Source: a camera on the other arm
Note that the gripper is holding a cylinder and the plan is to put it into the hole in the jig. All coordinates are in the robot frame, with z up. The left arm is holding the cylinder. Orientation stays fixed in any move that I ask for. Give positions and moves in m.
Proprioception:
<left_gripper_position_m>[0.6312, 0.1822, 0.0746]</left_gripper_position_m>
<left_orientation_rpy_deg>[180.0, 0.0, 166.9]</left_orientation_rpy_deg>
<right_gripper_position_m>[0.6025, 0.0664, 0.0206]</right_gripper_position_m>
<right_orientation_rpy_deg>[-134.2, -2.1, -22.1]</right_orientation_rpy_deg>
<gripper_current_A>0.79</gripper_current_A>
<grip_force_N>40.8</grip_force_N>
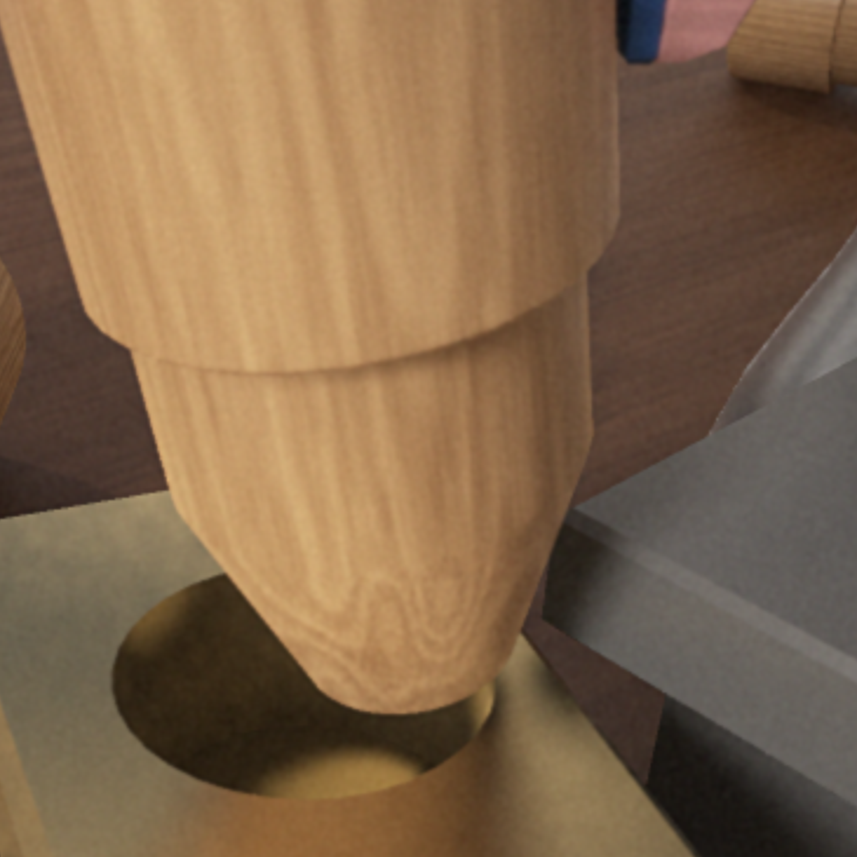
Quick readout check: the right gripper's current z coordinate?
0.0206
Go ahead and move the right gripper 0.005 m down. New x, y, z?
[0.6025, 0.0664, 0.0156]
